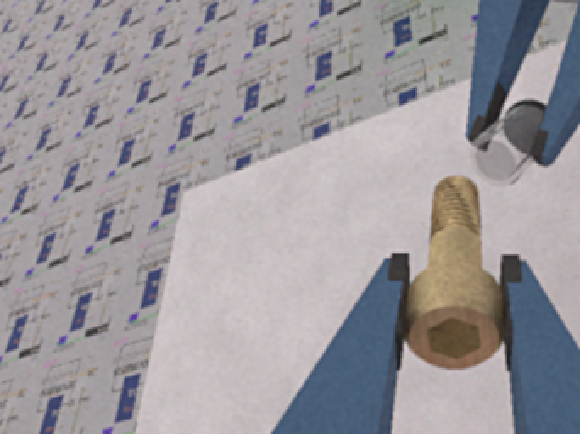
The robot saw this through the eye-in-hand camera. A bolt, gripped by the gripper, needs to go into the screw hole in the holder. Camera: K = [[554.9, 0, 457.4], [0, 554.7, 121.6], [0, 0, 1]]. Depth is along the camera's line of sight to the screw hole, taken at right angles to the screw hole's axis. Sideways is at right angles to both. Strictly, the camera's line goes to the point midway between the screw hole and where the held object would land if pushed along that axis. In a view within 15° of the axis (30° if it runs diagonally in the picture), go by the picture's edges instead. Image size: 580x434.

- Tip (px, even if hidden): (456, 193)
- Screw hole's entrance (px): (494, 160)
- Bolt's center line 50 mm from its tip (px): (454, 301)
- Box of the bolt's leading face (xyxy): [435, 175, 477, 210]
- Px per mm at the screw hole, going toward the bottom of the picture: 2.6
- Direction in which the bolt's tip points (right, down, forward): [0.01, -0.45, 0.89]
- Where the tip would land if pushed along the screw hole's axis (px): (495, 157)
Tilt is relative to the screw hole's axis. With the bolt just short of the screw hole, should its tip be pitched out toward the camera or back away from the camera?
Out toward the camera
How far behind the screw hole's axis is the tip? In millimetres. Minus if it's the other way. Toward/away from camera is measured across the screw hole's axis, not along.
-1.6
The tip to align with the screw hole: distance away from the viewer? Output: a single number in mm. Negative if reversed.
1.6
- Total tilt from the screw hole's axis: 28°
